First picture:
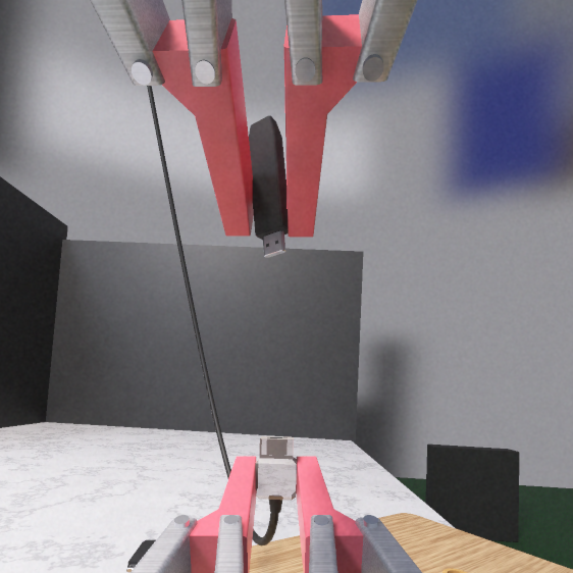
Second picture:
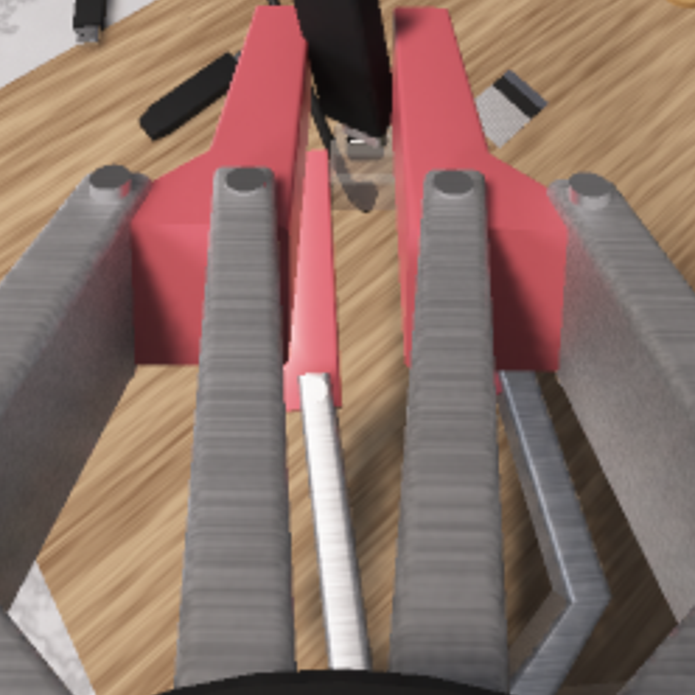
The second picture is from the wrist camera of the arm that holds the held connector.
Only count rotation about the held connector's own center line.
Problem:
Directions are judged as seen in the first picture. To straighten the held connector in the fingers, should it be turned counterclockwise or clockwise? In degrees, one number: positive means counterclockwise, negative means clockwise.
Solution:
-27

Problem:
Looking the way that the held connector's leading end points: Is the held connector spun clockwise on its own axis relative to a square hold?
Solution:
Yes

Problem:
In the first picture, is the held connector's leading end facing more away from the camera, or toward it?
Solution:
Toward
